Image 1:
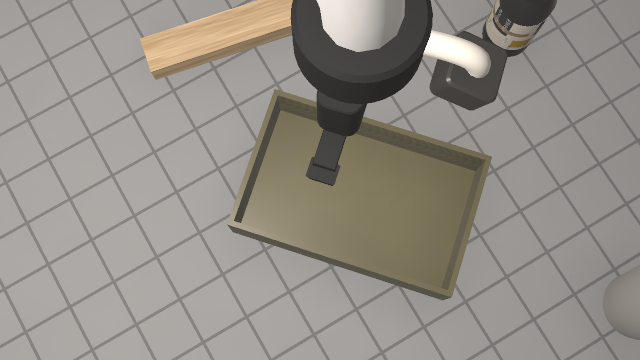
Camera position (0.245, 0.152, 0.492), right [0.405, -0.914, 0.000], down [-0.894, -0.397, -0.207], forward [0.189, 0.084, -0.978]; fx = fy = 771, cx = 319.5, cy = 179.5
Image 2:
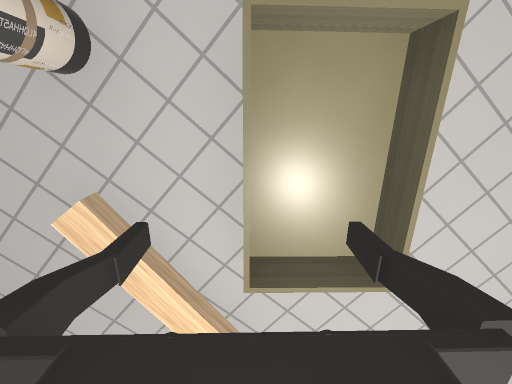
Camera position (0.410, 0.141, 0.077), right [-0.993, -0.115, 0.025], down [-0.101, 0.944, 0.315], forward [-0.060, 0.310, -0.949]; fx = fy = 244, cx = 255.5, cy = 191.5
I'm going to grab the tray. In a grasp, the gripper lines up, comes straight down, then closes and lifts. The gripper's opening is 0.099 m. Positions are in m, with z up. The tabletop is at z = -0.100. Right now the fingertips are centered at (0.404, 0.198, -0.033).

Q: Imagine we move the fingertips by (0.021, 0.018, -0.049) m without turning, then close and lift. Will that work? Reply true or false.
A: true
